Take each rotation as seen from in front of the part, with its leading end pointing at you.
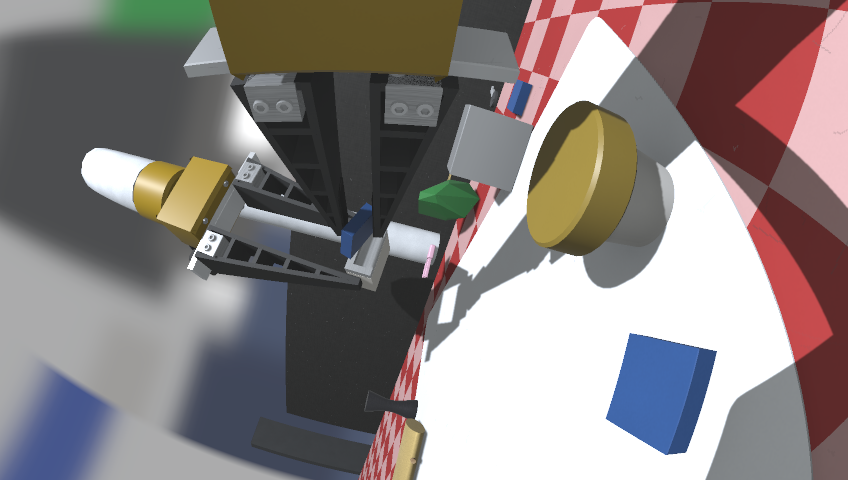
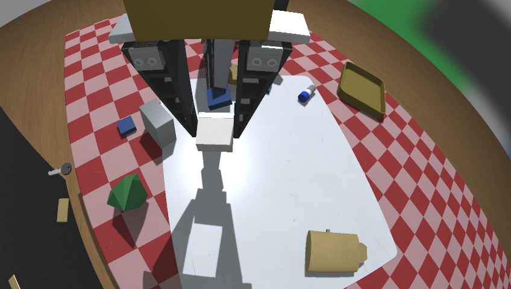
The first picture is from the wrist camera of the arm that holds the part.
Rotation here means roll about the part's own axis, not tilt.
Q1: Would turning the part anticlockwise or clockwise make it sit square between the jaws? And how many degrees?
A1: Clockwise, 30.4°
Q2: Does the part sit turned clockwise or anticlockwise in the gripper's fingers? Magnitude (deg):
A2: Anticlockwise, 30.4°
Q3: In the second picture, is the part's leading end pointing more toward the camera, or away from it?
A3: Toward
